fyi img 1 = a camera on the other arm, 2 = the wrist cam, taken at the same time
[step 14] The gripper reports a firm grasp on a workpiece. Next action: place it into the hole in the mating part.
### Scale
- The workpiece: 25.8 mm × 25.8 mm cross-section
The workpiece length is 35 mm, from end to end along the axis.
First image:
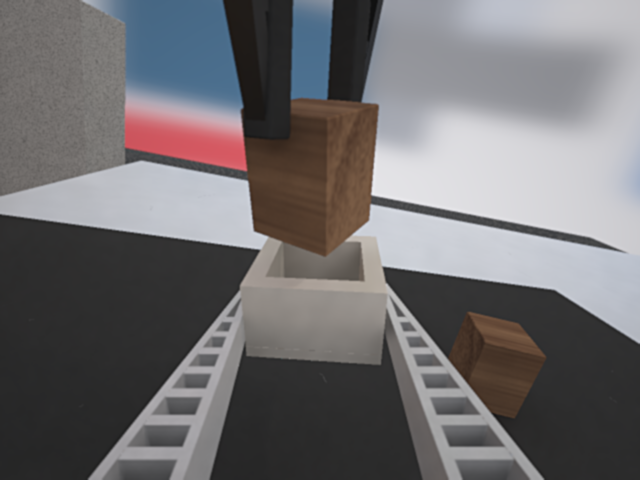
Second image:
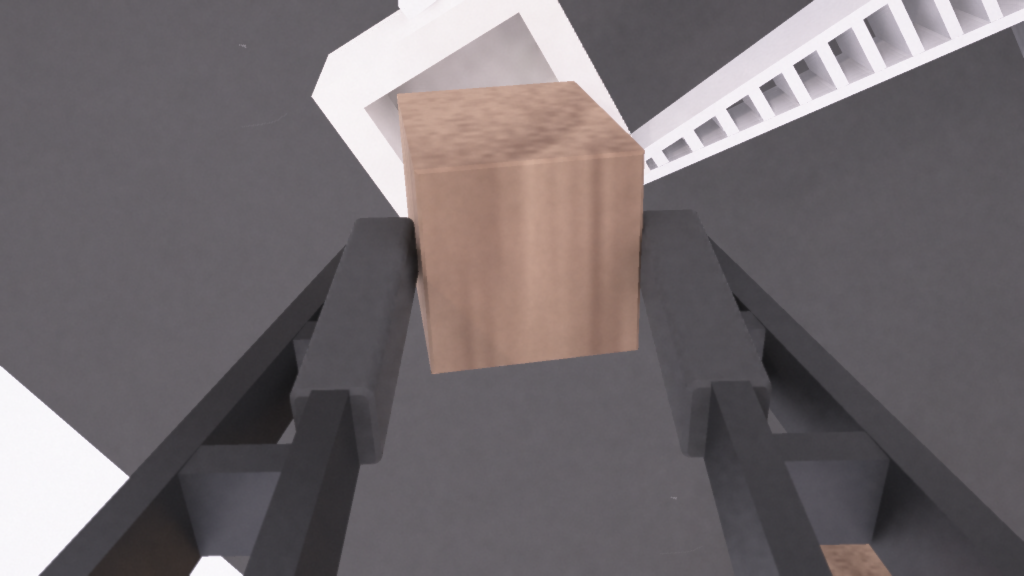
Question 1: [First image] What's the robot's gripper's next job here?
Tilt the workpiece's back end 7° away from the viewer, pivoting on its leading end. Roll it 29° anticlockwise, as seen from its back end. Shift the workpiece 1.7 mm to the right and 1.3 mm toward the viewer. Then slide it straight in.
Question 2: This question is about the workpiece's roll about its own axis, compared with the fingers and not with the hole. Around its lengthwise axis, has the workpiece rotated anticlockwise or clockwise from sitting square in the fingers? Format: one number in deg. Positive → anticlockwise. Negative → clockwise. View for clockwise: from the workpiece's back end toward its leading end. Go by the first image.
0
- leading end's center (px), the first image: (313, 226)
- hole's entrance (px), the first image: (318, 257)
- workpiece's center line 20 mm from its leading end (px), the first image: (312, 163)
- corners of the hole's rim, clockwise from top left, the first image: (283, 238), (361, 241), (364, 281), (265, 276)
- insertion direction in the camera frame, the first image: [0.00, 0.92, 0.39]
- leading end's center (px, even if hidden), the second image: (490, 171)
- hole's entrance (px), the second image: (487, 135)
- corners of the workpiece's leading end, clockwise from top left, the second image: (399, 95), (570, 83), (571, 240), (414, 255)
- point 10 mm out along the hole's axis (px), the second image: (490, 158)
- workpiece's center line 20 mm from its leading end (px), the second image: (512, 220)
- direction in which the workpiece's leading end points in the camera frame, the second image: [-0.17, -0.43, 0.89]
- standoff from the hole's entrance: 9.9 mm
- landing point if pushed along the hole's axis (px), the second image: (487, 148)
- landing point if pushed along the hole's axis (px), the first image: (313, 255)
